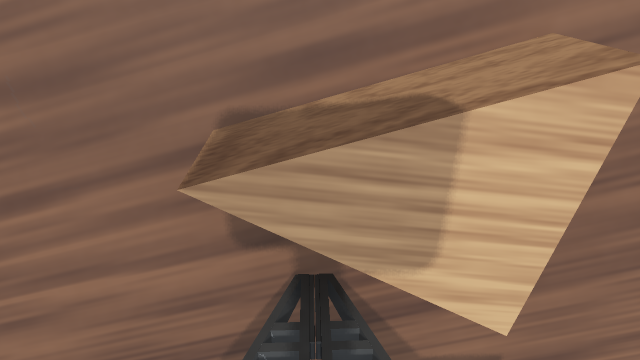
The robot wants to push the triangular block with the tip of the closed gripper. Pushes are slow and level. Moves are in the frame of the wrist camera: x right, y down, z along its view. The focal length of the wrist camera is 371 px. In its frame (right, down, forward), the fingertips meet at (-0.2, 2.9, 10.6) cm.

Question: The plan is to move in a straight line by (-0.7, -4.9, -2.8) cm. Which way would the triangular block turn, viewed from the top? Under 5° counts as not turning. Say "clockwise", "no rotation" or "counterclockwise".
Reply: clockwise
